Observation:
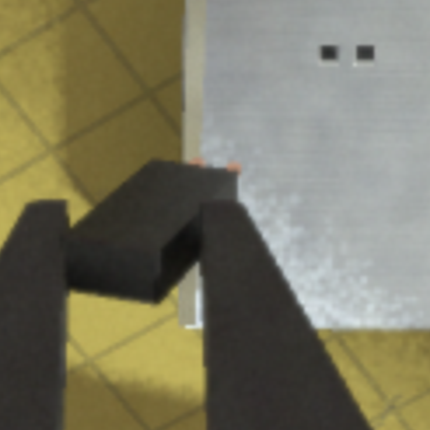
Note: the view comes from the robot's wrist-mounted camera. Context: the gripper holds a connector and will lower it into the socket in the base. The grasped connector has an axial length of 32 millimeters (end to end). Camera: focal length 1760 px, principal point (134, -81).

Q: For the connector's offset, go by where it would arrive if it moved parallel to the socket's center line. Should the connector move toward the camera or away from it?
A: toward

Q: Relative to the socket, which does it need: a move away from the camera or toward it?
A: toward

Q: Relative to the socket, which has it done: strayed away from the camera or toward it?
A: away

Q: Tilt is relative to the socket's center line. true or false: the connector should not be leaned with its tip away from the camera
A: true

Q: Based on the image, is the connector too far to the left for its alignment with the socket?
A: Yes

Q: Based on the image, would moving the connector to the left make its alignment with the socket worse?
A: Yes

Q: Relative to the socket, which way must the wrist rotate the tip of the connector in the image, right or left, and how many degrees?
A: Left, 14.8 degrees

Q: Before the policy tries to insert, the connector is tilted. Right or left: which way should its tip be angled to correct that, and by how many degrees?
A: Left, 14.8 degrees

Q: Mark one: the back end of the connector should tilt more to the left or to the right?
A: right
